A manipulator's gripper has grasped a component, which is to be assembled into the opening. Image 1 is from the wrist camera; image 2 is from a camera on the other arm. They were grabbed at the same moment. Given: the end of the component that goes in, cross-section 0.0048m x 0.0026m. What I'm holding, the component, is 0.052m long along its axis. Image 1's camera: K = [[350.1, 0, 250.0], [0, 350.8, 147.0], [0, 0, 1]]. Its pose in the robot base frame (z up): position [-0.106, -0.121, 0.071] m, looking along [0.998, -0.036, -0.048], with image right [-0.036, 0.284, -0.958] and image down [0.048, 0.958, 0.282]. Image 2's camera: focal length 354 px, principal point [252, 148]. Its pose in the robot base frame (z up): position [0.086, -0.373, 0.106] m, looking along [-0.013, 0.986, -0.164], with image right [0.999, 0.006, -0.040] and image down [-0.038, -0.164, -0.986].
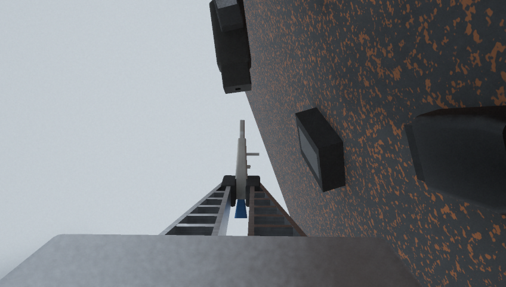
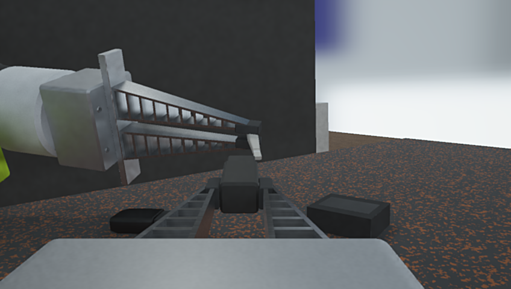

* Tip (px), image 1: [242, 120]
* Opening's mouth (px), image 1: [237, 89]
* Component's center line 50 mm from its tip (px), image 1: [241, 213]
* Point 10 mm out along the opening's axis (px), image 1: [240, 107]
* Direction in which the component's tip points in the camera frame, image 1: [0.01, -0.99, 0.15]
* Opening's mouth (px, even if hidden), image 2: [241, 166]
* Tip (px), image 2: [258, 158]
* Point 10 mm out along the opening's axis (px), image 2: [242, 161]
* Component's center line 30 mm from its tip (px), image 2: [253, 139]
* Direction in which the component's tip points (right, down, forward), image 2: [0.11, 0.44, -0.89]
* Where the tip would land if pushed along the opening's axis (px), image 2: [258, 166]
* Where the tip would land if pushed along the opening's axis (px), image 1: [238, 93]
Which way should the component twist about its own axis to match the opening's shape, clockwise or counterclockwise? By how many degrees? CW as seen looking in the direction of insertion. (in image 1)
Unclear from this view: somewhere between 24 degrees clockwise and 6 degrees counterclockwise. I'd look again from closer, or from another side.
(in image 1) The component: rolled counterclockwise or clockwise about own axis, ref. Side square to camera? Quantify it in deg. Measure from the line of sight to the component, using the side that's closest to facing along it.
Unclear from this view: somewhere between 14 degrees clockwise and 39 degrees counterclockwise. I'd look again from closer, or from another side.
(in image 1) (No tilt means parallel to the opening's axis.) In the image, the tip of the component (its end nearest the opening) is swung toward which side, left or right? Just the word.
right
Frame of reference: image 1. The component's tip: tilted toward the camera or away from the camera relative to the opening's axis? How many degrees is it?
Away, 6 degrees
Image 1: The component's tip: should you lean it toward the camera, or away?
toward
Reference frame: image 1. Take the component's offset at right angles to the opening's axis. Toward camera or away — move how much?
10.3 mm toward the camera.
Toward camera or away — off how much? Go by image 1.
10.3 mm away from the camera.
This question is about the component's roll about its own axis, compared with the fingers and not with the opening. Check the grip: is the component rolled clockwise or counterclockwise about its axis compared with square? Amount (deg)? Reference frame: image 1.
Unclear from this view: probably between 4 degrees clockwise and 26 degrees counterclockwise. A closer look or another angle would help.
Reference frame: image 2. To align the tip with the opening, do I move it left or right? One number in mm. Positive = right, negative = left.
-10.3
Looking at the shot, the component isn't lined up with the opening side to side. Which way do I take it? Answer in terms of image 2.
Left
